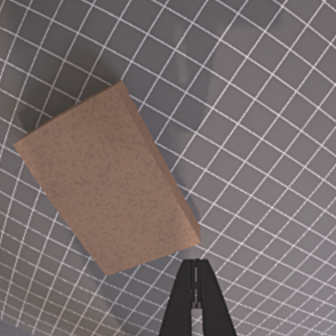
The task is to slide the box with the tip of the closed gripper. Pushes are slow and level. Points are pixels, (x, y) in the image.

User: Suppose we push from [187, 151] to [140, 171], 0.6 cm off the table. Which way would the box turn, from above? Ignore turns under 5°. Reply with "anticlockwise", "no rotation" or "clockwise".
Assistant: no rotation
